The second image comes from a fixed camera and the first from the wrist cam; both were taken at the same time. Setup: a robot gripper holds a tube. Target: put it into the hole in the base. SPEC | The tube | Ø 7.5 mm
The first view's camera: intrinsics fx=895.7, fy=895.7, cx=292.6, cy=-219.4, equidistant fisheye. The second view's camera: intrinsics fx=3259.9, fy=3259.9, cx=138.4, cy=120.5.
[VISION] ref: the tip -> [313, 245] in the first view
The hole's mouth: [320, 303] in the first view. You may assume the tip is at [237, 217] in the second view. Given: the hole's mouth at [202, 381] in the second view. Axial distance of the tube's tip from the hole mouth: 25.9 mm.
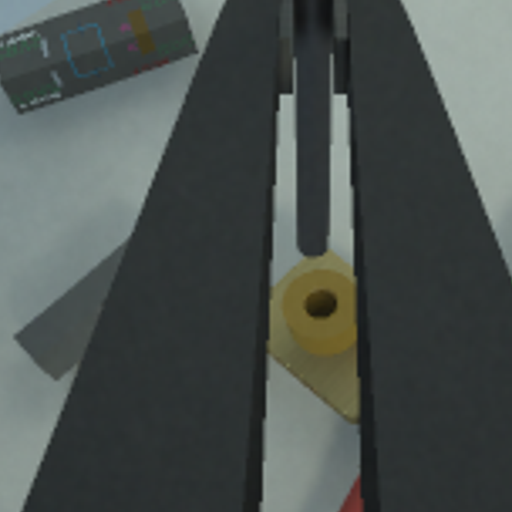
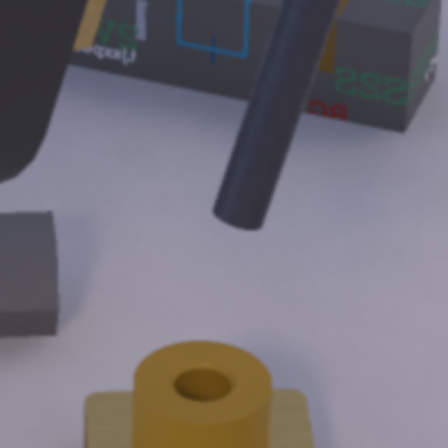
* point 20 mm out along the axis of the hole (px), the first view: [313, 275]
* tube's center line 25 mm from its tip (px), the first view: [313, 173]
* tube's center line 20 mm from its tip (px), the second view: [280, 90]
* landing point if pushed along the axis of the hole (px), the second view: [230, 366]
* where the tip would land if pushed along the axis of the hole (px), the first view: [322, 284]

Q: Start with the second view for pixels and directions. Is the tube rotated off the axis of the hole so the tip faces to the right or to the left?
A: left

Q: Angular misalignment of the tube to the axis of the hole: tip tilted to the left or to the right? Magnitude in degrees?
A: 15° left

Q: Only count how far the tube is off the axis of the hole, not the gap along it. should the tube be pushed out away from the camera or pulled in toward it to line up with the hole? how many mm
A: pulled in toward the camera, 3.8 mm

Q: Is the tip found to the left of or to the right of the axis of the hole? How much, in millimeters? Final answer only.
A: 3.9 mm right

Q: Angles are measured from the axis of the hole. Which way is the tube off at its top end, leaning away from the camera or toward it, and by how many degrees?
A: Away from the camera, 9°

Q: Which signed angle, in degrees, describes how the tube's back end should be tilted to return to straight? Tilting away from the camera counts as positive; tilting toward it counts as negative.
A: -9°

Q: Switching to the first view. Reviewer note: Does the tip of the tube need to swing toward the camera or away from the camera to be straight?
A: The tip needs to swing 15° away from the camera.

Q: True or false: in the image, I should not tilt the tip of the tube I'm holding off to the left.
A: True

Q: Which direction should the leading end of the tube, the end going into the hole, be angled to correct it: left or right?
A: right
